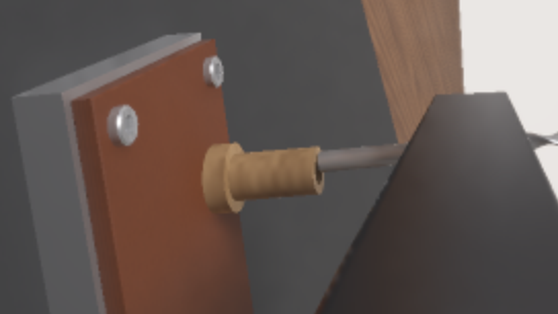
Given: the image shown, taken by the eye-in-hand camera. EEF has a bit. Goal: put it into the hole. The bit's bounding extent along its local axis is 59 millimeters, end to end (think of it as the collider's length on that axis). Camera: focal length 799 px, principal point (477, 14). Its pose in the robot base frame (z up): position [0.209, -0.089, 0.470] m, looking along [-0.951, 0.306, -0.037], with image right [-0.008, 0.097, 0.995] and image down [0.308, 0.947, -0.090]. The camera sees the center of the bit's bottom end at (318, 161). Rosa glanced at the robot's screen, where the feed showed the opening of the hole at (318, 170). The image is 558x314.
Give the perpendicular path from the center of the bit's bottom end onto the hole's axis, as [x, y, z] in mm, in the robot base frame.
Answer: [-0.2, 1.9, 0.0]
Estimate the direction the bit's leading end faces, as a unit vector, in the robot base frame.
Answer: [0.05, -0.02, -1.00]
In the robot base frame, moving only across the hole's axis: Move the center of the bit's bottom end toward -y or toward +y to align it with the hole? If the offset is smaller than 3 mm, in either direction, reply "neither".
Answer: neither
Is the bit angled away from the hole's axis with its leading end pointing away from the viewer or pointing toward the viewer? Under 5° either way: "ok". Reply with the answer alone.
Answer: ok
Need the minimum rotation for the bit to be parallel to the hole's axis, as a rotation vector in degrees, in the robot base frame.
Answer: [1, 3, 0]
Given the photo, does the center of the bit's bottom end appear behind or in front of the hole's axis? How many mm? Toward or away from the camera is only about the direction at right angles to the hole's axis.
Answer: in front, 1.1 mm
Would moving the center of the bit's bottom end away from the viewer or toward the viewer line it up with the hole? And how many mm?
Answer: away, 1.1 mm
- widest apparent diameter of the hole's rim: 29 px
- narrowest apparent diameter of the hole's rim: 7 px
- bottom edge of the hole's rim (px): (319, 184)
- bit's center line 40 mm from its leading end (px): (531, 141)
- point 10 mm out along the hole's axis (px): (371, 165)
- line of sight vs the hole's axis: 76°
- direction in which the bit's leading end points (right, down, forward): [-1.00, 0.09, -0.02]
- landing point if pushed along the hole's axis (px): (316, 162)
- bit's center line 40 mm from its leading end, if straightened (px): (532, 143)
